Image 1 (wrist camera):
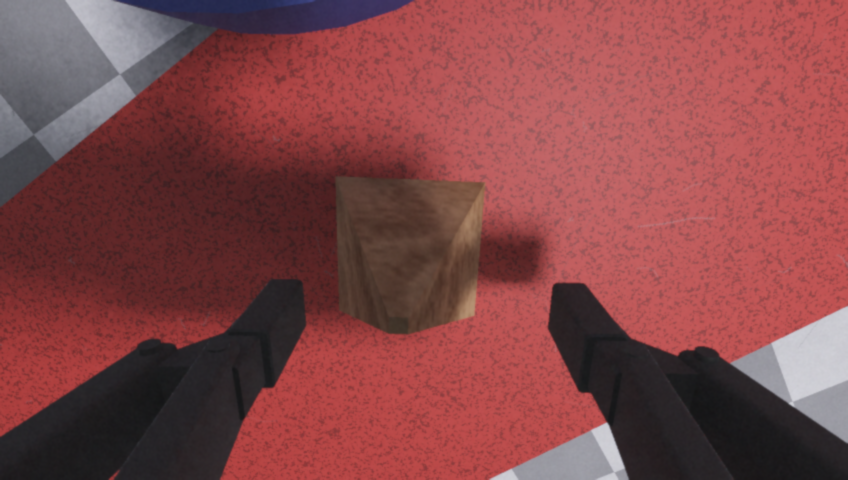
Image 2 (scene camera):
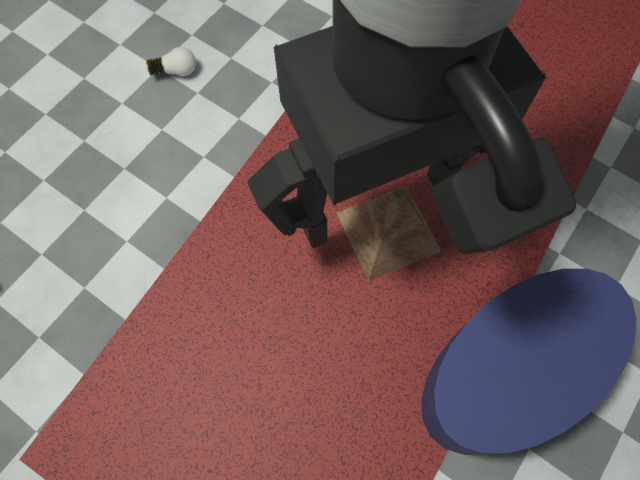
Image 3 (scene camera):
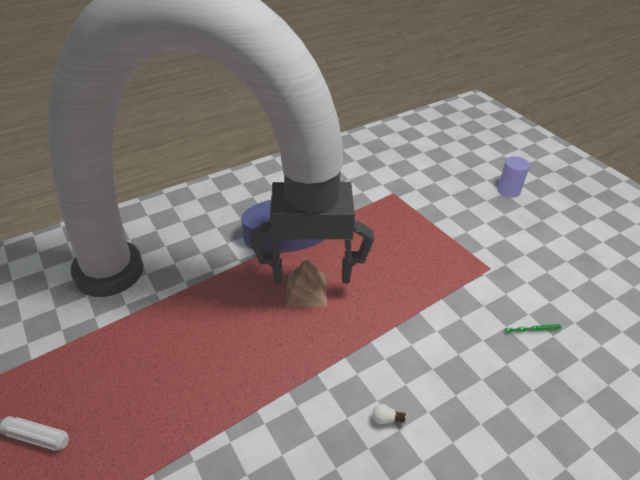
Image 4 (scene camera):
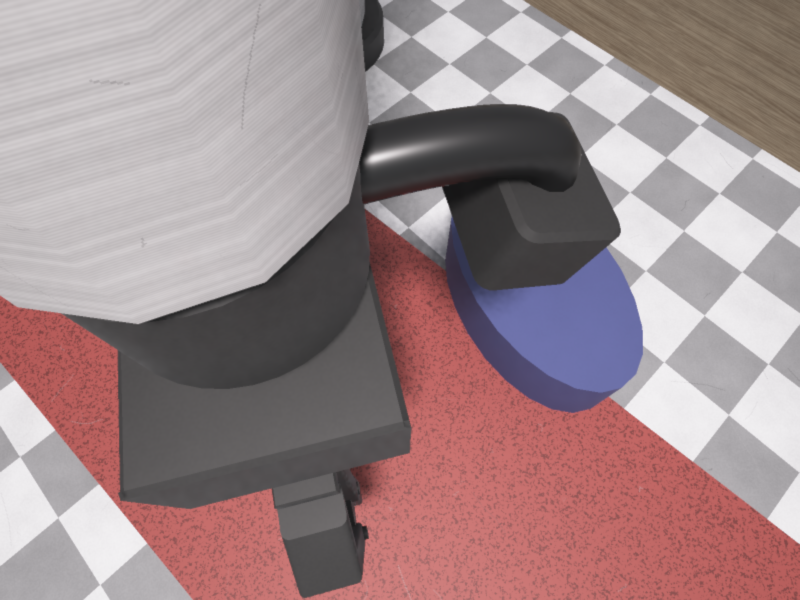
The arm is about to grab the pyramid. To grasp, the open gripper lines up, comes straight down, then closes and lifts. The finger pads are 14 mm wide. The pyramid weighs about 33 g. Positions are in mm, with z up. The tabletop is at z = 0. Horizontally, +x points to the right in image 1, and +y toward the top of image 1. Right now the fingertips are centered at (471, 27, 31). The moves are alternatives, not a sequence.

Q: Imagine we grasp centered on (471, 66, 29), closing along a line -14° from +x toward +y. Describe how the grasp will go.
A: The fingers miss it, and close on air.

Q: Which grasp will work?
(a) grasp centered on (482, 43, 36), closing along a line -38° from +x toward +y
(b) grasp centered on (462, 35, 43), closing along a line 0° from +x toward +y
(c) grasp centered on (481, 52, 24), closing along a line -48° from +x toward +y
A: (b)

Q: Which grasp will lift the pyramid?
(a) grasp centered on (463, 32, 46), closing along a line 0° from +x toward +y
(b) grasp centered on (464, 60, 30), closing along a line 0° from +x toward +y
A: (a)

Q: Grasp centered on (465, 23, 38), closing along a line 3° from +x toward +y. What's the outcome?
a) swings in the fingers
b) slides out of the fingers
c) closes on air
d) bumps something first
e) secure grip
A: e

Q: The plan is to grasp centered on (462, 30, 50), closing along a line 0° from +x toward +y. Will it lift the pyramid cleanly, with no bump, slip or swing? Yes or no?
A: Yes

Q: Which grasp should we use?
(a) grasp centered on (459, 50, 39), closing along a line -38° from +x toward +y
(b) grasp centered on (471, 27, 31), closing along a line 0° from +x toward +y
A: (b)

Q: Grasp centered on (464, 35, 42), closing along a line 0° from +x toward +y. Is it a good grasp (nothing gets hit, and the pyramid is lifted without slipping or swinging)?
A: Yes

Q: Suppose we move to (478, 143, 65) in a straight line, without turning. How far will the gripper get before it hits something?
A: All the way

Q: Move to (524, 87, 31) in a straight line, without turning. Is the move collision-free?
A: No
